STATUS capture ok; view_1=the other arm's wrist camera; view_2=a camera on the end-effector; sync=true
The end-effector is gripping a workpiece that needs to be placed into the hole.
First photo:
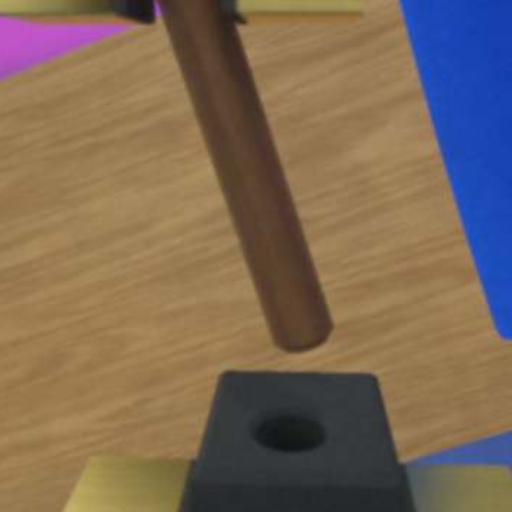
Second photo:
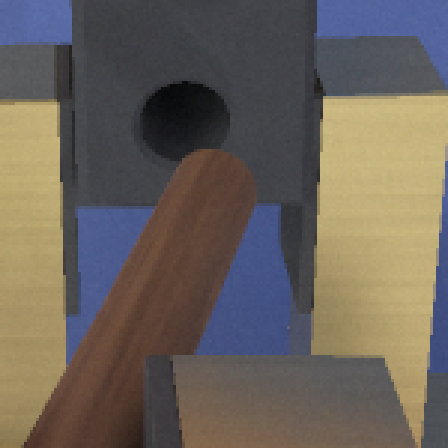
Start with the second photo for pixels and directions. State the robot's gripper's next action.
Swing the workpiece's back end 17 deg right and 8 deg farther from the camera, pivoting on its tip. Shift the workpiece 1.9 mm left. Then push it straight in.
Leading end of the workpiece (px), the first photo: (307, 344)
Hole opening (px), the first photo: (290, 428)
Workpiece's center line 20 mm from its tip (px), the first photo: (255, 188)
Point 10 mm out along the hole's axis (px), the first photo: (291, 354)
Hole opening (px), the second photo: (185, 126)
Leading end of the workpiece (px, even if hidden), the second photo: (218, 182)
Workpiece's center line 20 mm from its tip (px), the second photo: (165, 291)
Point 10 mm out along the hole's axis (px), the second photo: (196, 176)
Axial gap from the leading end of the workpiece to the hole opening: 11.4 mm
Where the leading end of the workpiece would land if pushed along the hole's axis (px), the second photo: (204, 124)
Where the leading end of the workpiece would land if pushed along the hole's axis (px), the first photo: (306, 428)
